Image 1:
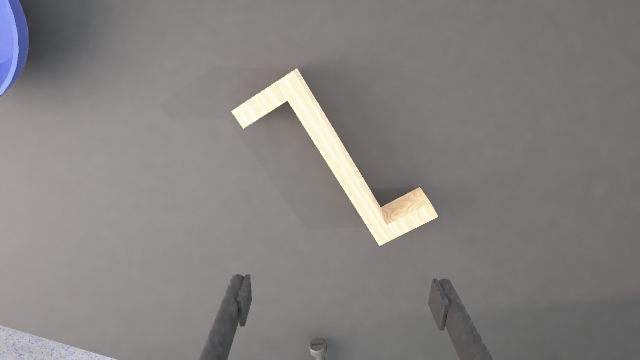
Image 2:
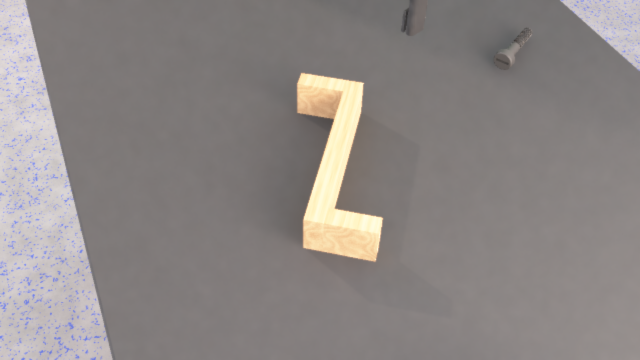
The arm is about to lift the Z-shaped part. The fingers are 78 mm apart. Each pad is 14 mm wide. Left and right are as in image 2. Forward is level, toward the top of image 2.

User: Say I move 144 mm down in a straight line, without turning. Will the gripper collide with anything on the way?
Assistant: No
